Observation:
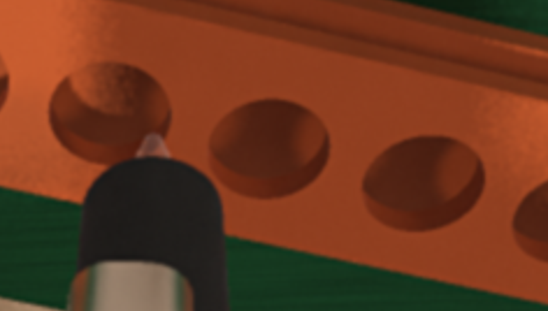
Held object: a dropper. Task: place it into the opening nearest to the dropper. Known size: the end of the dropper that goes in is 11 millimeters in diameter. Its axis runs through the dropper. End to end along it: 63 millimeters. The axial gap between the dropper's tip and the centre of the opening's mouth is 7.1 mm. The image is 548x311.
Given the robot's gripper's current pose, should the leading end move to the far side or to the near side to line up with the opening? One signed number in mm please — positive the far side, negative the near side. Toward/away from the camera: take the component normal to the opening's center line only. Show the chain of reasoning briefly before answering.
Leading end at (153, 139), opening at (109, 115)
Gap along the axis ≈ 7.1 mm
Pushed straight in, it lands at (153, 112)
Its miss has a component of 4.3 px to the near side
Scale that way ≈ 5.66 px/mm
Offset = 4.3 / 5.66 = 0.8 mm
Answer: +0.8
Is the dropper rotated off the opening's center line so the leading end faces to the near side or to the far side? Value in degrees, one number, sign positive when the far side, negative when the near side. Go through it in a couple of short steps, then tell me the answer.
Leading end at (153, 139)
20 mm back along its center line: (152, 226)
If it were straight, that would be at (152, 226)
The difference has a component of 0.0 px to the near side
At about 6.02 px/mm, that's 0.0 / 6.02 = 0.0 mm
Its back end leans asin(0.0 / 20) = 0° that way
Answer: 0
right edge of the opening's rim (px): (171, 117)
